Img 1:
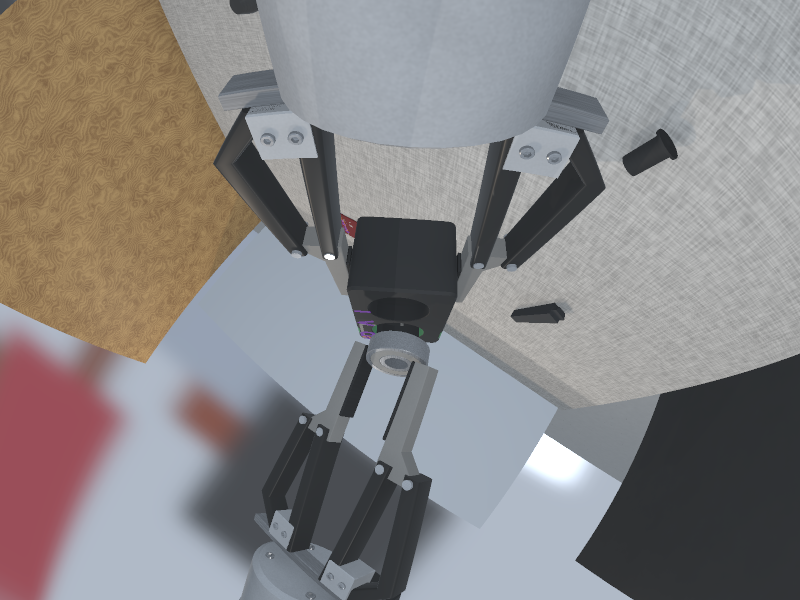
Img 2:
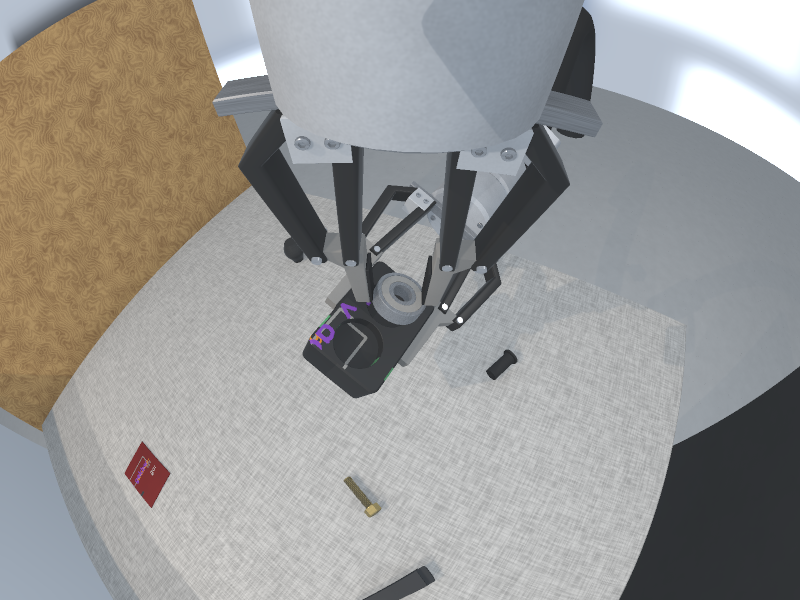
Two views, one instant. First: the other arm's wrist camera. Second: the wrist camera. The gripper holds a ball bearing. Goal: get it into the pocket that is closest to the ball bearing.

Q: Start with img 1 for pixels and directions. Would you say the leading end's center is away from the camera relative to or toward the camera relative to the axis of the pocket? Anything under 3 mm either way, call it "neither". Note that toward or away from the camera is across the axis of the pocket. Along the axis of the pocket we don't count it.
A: Away
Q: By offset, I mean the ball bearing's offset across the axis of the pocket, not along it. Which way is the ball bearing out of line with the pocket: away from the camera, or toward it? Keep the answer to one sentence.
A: It is out of line away from the camera.
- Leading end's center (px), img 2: [396, 302]
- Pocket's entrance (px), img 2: [389, 303]
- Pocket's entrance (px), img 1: [398, 310]
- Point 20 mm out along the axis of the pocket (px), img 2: [401, 291]
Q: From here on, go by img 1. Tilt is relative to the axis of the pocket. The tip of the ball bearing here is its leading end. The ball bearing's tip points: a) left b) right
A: b
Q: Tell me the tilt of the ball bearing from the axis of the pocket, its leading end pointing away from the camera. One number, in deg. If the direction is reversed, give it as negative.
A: 13
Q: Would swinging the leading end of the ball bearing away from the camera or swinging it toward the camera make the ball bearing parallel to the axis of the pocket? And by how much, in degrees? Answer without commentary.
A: Toward, 13 degrees
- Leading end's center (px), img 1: [399, 347]
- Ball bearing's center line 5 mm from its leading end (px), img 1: [397, 356]
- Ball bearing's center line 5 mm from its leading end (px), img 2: [399, 297]
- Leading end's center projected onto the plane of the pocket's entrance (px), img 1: [401, 315]
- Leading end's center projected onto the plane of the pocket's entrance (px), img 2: [386, 312]
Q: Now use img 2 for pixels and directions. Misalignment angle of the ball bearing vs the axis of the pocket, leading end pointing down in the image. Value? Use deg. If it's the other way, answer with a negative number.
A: 15
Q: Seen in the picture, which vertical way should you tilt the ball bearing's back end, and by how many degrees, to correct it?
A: Down, 15°
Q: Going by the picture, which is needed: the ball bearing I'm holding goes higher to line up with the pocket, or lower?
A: higher
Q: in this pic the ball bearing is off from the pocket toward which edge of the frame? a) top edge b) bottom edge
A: b
